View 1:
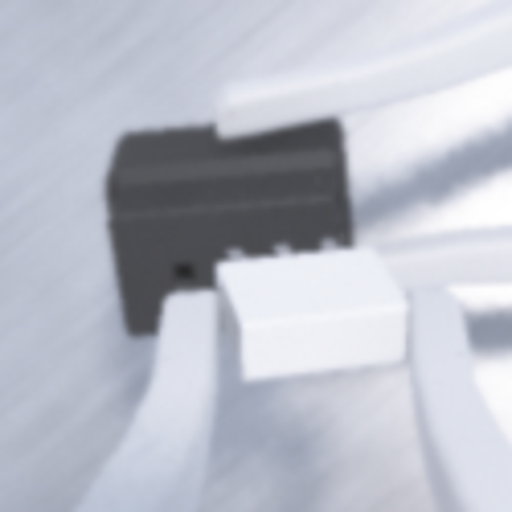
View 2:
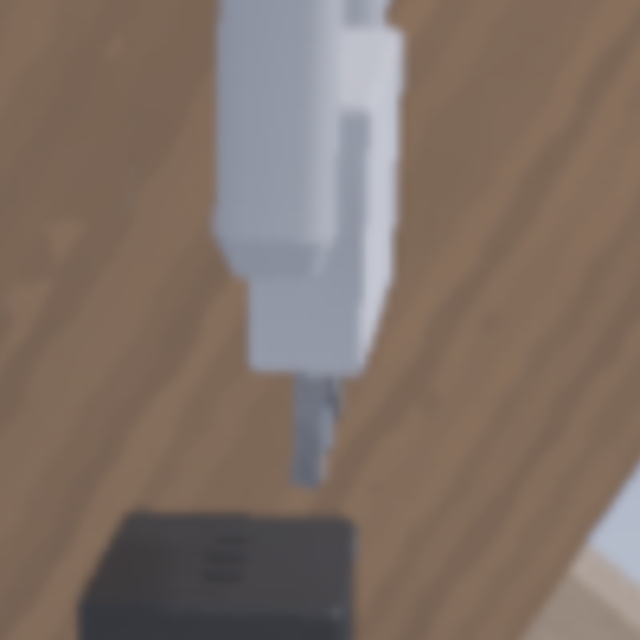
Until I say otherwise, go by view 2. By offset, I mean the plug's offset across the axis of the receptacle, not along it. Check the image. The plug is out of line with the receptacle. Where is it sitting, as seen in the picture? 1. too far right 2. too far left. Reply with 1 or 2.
1

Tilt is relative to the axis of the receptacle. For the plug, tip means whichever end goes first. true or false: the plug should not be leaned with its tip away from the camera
true

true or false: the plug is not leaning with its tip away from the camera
false

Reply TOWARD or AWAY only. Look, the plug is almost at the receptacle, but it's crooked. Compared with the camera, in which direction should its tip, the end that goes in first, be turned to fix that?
TOWARD

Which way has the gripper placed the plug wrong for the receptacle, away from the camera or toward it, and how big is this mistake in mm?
Toward the camera, 6.9 mm.

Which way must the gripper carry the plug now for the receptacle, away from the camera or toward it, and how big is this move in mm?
Away from the camera, 6.9 mm.

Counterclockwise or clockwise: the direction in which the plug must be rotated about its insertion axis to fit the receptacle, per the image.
counterclockwise

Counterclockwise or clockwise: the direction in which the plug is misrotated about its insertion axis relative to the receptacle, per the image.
clockwise
